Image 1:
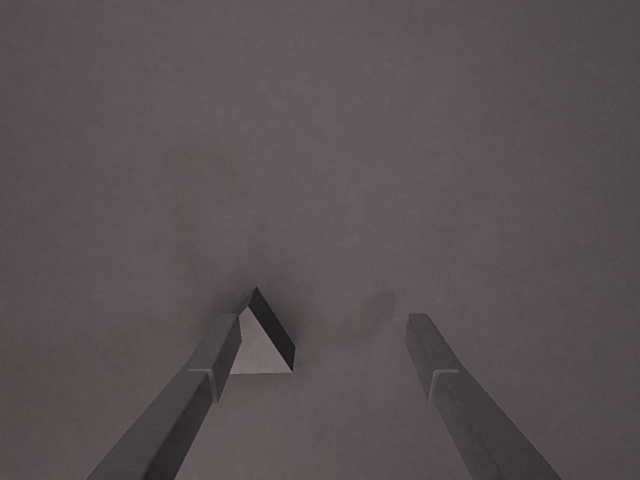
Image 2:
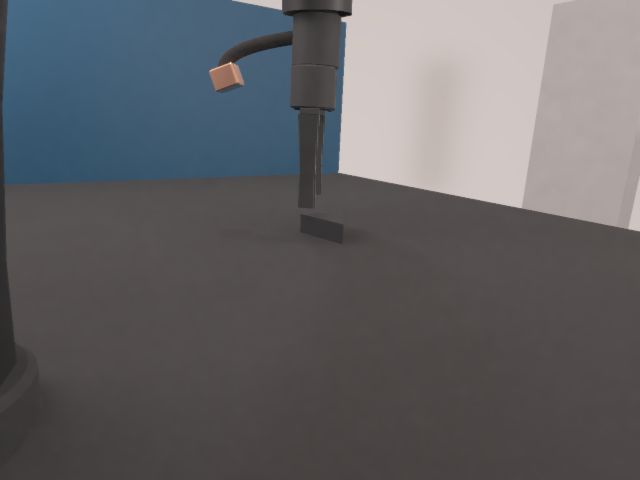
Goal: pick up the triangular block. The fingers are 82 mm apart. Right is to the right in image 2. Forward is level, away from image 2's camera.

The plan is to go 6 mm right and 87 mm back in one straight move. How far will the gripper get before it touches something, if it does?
All the way
